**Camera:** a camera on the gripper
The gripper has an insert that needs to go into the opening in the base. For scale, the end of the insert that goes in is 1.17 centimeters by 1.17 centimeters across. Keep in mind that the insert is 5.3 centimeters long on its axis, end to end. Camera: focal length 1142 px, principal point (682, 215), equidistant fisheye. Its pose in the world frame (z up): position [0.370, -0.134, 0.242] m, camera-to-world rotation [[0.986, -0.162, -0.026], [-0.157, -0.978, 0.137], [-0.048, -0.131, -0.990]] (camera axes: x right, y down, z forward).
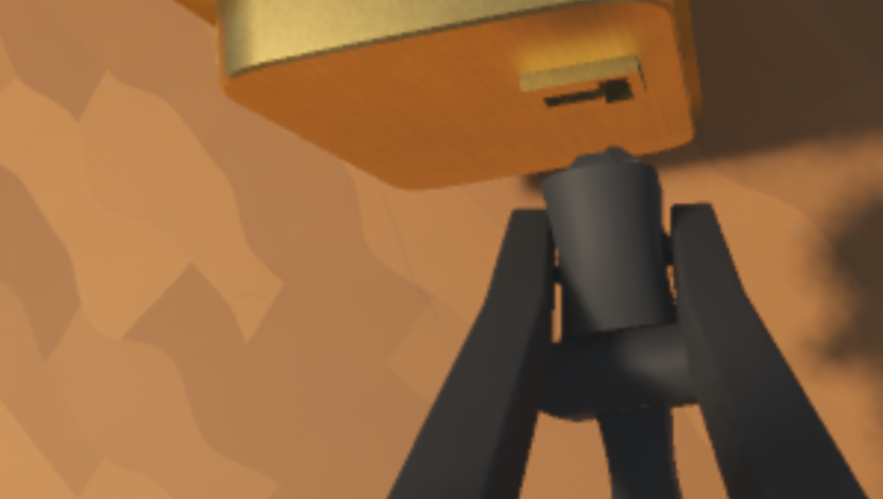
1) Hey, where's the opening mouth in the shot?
(587, 95)
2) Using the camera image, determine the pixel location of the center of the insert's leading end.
(599, 154)
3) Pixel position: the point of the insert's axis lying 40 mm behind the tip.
(638, 434)
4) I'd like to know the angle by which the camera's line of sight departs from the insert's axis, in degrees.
74°
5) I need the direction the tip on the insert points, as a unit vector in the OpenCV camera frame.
[-0.15, -0.97, 0.21]
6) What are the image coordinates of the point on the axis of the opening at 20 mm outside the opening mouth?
(608, 236)
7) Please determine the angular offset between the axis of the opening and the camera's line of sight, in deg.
75°
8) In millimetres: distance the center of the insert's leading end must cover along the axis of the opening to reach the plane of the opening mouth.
7.5 mm
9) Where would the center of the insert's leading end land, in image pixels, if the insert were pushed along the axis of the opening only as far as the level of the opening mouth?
(592, 104)
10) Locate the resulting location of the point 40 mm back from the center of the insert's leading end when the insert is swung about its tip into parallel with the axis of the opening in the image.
(642, 434)
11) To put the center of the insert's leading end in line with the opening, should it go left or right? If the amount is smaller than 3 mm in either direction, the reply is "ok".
ok
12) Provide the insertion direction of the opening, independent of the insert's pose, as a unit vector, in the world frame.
[0.00, 1.00, 0.00]
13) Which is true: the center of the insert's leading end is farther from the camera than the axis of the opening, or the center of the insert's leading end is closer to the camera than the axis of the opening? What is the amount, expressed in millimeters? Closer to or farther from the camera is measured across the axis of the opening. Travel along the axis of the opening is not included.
Farther, 5.1 mm
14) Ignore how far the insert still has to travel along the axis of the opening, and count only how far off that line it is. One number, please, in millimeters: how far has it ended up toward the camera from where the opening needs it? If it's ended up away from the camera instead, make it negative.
-5.1 mm
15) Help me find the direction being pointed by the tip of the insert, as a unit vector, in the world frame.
[0.01, 1.00, -0.08]
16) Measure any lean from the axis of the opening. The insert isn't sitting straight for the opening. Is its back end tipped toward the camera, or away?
Toward
